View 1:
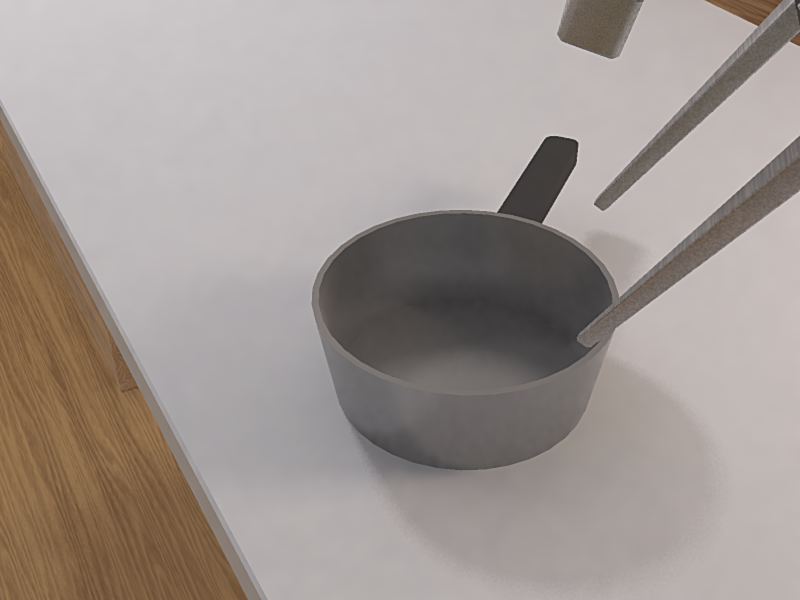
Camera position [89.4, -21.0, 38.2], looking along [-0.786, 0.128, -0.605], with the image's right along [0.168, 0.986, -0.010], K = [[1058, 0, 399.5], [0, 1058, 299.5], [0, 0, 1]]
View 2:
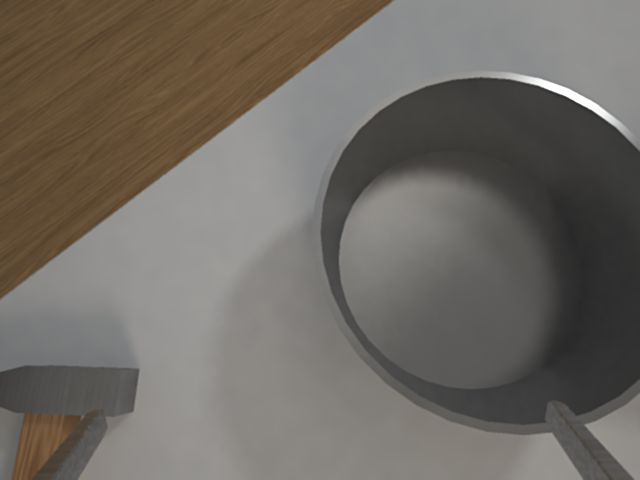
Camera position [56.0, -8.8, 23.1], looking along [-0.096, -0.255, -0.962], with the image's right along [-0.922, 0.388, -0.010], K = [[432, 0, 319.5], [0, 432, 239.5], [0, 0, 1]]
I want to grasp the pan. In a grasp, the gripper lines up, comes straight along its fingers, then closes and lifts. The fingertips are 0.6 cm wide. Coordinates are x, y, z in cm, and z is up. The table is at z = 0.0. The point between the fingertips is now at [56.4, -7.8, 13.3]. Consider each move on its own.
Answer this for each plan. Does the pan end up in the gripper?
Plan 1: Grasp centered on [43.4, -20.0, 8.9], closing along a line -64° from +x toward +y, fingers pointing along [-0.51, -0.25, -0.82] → No
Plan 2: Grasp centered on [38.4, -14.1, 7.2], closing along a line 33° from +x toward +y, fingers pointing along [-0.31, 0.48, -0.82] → No
